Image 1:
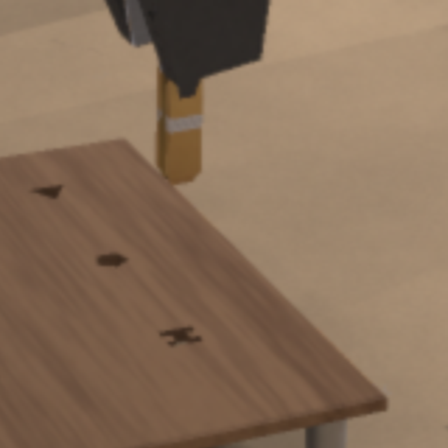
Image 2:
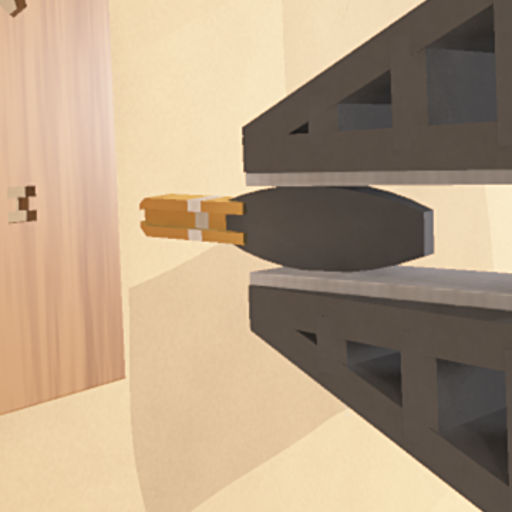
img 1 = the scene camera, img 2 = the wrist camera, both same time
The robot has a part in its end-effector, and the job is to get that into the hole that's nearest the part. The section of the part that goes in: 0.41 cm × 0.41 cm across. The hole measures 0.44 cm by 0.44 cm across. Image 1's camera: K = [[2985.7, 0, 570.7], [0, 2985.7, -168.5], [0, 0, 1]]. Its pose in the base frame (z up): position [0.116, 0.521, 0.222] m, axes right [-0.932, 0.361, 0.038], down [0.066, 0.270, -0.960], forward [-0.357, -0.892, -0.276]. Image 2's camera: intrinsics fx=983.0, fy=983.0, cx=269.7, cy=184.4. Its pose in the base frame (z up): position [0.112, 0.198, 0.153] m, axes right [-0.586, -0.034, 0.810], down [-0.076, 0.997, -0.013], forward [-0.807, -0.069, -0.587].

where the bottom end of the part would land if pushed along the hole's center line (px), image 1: (177, 340)
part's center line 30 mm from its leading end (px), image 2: (396, 231)
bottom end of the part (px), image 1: (177, 179)
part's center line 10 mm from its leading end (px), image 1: (179, 103)

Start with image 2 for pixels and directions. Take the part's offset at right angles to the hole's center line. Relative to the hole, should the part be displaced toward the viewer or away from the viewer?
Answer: Away from the viewer
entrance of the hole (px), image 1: (180, 336)
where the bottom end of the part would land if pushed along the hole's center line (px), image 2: (17, 213)

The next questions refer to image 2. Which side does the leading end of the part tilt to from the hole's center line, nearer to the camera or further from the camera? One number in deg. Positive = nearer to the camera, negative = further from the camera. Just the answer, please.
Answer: 0

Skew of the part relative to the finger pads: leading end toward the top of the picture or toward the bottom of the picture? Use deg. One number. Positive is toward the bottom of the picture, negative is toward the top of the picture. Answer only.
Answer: -3

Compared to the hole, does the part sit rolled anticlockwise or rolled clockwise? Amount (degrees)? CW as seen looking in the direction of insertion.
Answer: anticlockwise, 3 degrees
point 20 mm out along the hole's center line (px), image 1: (181, 185)

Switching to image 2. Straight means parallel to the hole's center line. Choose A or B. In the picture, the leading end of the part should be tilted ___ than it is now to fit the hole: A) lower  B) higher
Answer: A
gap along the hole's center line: 21.3 mm

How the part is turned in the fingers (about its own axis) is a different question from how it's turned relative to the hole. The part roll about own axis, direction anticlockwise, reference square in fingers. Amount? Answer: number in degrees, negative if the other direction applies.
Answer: 3
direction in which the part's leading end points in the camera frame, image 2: [-0.81, -0.03, 0.58]
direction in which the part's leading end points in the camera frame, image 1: [-0.06, 0.95, 0.31]
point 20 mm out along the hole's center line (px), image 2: (144, 204)
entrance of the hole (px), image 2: (22, 204)
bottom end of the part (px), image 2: (148, 214)
